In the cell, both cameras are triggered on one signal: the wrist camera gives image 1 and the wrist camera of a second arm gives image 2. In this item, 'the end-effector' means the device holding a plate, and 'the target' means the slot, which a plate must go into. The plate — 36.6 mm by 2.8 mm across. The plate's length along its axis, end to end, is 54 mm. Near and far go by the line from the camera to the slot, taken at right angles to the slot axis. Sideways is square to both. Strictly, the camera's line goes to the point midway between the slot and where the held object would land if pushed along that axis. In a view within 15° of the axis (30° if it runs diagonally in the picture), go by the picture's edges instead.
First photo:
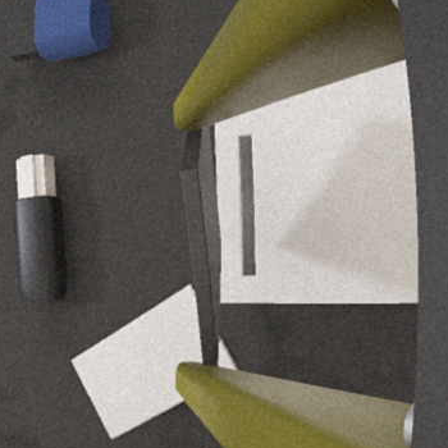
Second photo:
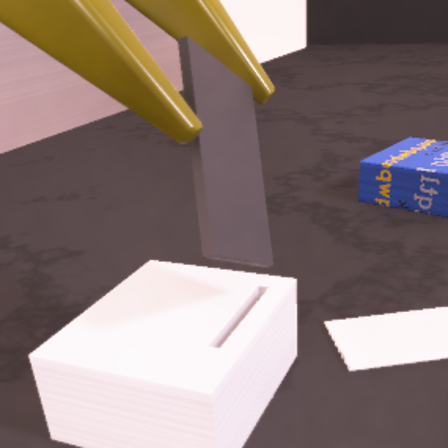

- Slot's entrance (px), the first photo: x=247, y=204
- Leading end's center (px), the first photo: x=208, y=173
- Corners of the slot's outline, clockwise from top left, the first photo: x=238, y=135, x=251, y=134, x=255, y=275, x=242, y=275
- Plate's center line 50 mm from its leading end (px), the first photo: x=202, y=266
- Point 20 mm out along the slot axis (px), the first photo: x=223, y=195
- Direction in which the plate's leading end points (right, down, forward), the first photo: [0.21, -0.45, 0.87]
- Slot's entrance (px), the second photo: x=240, y=313
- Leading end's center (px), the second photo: x=241, y=262
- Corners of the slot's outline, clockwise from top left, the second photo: x=258, y=284, x=269, y=285, x=219, y=347, x=206, y=345
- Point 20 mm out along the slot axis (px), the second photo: x=236, y=249
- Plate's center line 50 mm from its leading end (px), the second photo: x=219, y=78
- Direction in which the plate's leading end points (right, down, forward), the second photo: [0.12, 0.99, -0.05]
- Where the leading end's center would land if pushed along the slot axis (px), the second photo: x=245, y=324
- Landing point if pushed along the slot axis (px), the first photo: x=232, y=184
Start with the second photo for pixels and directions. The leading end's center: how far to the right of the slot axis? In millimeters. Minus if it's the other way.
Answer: 1.2
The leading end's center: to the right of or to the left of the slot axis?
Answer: Right
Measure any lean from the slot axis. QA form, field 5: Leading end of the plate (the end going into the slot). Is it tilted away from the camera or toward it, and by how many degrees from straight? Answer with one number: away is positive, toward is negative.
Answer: -32°
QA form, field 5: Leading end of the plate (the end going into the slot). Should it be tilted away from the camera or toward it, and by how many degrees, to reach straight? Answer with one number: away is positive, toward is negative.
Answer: 32°
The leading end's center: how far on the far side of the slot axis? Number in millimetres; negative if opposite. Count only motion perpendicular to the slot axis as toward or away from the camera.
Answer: -6.9
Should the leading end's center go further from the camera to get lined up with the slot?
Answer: Yes
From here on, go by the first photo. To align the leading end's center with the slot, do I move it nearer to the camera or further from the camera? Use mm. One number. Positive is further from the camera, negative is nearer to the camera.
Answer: -6.0
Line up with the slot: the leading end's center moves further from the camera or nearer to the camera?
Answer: Nearer
